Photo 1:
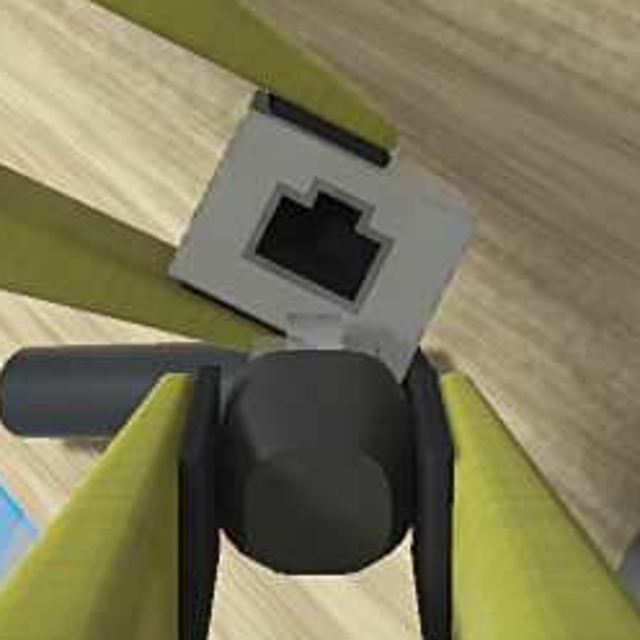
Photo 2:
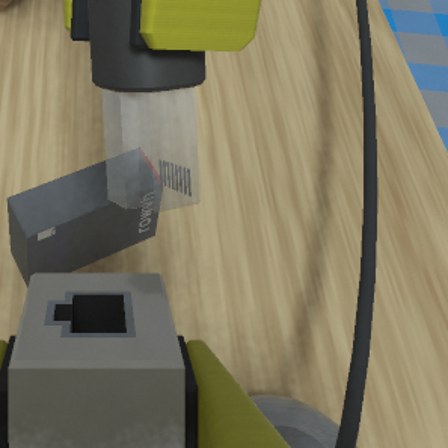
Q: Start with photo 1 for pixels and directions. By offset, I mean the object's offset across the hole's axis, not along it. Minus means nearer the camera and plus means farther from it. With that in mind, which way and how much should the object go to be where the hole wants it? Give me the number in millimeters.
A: -8.0 mm
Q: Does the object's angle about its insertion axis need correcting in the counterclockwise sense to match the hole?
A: No.
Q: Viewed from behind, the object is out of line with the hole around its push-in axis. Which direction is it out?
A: Counterclockwise
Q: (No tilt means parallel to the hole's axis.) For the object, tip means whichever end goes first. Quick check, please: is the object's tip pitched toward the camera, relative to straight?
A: No
